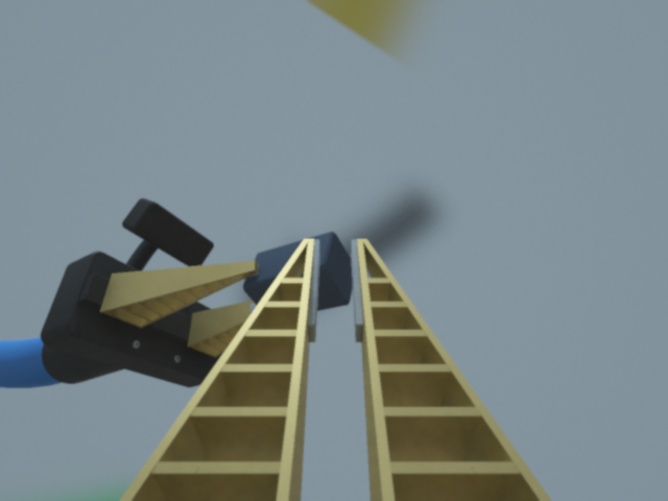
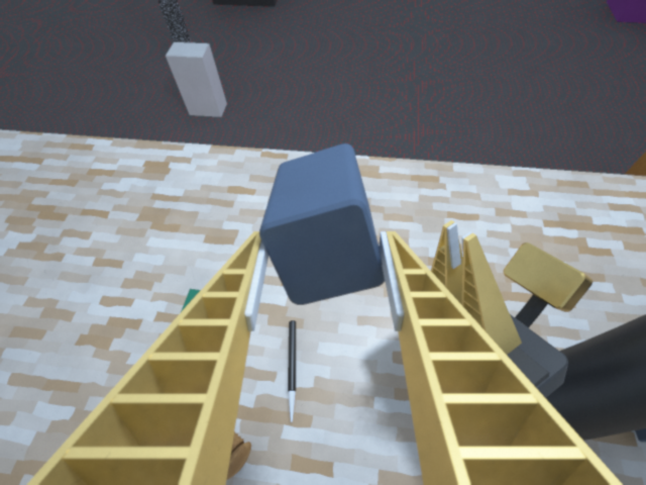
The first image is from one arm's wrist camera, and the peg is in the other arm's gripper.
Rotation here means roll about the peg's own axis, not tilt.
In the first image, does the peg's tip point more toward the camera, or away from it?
Toward
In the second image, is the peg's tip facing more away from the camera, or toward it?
Away
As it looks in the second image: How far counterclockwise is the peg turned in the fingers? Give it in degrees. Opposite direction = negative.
17
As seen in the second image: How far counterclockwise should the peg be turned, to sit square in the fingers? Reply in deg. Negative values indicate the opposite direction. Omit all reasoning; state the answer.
-17
